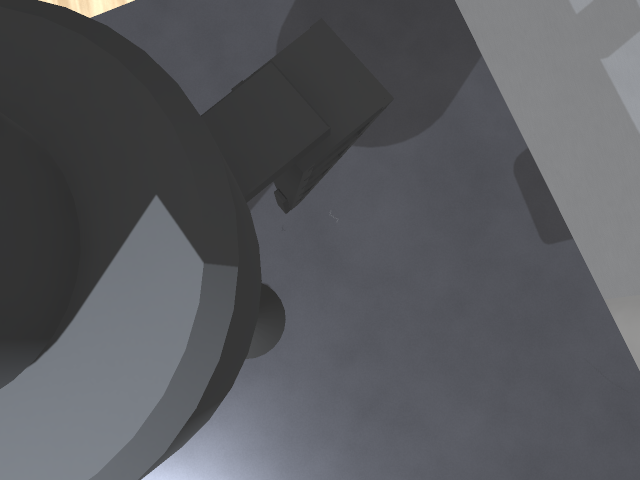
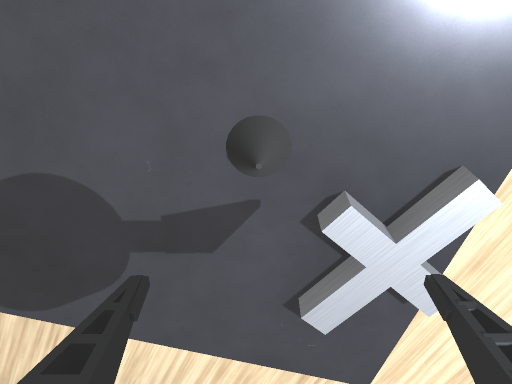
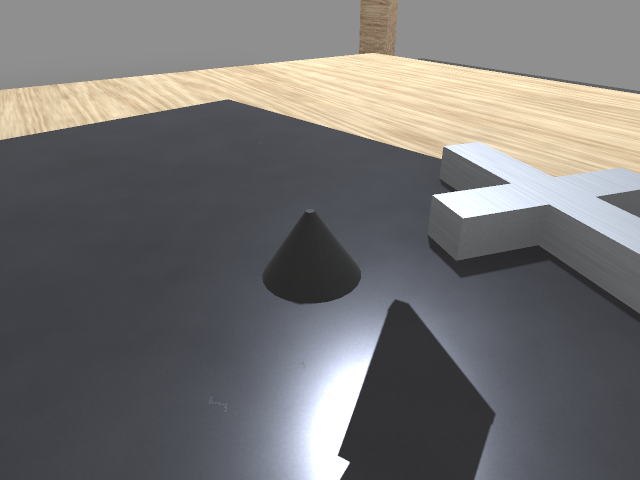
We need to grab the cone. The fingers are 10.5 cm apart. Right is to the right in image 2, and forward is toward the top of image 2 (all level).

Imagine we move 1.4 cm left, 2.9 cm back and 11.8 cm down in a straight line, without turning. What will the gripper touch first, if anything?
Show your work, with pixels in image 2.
Path of the gripper's tip: (286, 279) to (253, 198)
Height above the table: 11.1 cm to -0.7 cm
After 9.4 cm, a finger hits the cross-shaped steel piece at (346, 212).
Answer: The cross-shaped steel piece
